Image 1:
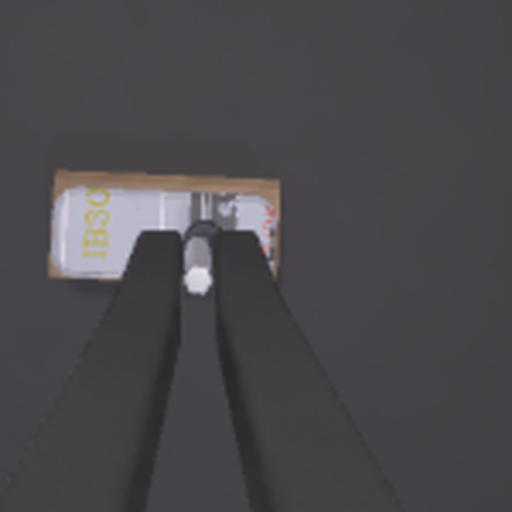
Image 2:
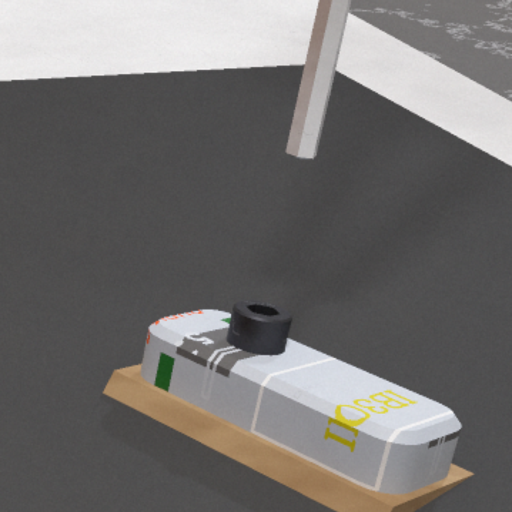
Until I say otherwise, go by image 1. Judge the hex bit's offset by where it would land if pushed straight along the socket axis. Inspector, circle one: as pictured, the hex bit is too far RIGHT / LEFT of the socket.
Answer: Left
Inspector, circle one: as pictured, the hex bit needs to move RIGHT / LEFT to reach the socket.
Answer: Right
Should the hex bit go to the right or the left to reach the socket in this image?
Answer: The right
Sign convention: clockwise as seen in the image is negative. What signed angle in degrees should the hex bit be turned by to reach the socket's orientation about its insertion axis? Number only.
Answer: -23
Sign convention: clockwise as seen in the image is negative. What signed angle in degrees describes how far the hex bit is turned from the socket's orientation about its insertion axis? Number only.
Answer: 23
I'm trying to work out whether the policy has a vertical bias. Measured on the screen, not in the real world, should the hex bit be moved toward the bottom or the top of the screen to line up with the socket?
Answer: Bottom
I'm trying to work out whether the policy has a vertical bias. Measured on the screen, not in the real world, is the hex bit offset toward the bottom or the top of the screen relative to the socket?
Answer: Top
